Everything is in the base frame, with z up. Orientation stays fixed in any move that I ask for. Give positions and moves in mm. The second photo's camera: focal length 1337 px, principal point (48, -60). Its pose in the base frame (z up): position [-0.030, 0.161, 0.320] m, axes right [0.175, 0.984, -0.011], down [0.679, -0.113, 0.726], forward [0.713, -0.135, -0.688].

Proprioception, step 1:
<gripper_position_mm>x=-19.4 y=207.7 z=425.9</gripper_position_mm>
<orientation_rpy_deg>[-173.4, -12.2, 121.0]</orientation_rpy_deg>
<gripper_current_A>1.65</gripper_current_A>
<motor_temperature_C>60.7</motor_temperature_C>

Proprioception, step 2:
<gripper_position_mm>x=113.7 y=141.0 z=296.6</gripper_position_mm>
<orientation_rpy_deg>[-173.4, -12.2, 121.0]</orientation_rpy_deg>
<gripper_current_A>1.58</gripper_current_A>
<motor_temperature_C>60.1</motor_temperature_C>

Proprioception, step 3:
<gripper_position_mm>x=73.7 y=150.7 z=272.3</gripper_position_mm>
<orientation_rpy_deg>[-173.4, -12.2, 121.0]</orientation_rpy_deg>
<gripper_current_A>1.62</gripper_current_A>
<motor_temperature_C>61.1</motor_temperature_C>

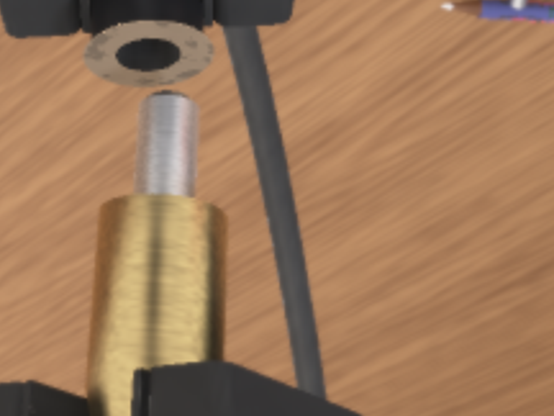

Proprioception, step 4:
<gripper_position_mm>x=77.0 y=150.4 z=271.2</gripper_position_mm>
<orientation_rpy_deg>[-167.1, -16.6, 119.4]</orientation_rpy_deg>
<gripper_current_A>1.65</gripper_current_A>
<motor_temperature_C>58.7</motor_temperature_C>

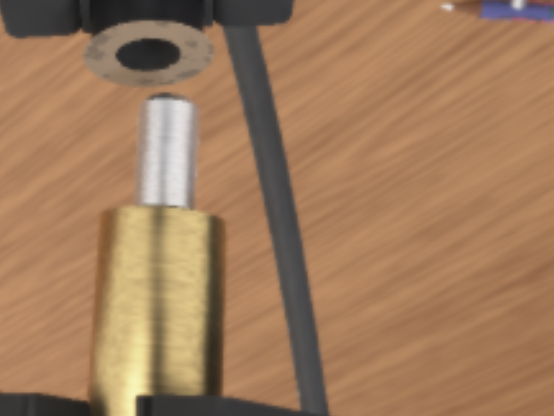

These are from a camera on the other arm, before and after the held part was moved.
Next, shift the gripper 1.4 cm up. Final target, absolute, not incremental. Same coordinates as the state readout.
x=77.0 y=150.4 z=285.2
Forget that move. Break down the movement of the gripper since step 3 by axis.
x=3.3 y=-0.3 z=-1.1
